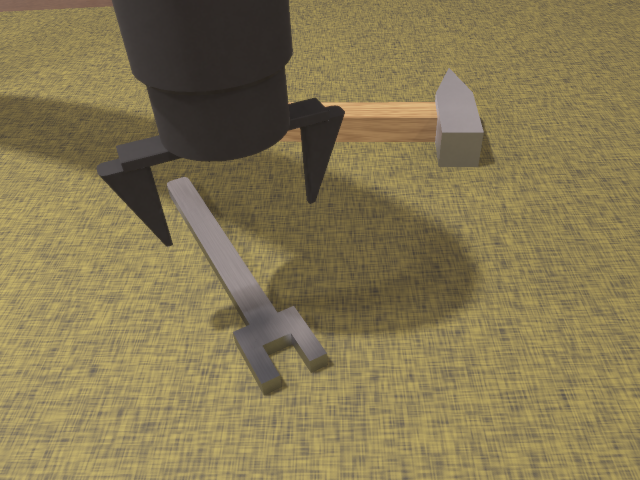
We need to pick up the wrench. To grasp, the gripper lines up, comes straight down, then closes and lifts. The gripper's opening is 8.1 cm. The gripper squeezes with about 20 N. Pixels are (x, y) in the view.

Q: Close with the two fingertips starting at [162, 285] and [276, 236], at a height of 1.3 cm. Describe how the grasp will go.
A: The fingers miss it, and close on air.
